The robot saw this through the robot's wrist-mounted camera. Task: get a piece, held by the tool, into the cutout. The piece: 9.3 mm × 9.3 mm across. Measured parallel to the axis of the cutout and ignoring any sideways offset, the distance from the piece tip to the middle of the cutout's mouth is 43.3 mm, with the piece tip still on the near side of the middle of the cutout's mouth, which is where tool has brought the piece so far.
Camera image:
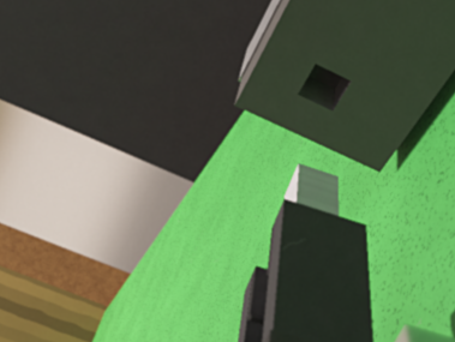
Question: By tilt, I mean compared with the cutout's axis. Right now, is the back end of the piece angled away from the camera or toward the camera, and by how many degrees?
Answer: Toward the camera, 6 degrees

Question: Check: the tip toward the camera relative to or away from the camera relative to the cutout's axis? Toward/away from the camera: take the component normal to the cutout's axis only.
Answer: Toward

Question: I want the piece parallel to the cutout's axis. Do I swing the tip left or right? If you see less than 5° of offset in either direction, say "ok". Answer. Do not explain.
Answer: ok

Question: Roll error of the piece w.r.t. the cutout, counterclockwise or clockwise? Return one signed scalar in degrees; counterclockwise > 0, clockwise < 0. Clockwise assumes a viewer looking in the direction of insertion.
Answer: 6

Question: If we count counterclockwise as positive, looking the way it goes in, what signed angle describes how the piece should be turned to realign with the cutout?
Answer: -6°
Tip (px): (311,186)
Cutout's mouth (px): (324,87)
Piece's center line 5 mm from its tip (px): (310,198)
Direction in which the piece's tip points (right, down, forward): [0.02, -0.58, 0.81]
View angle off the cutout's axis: 31°
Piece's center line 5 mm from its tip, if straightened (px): (309,200)
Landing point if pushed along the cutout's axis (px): (324,84)
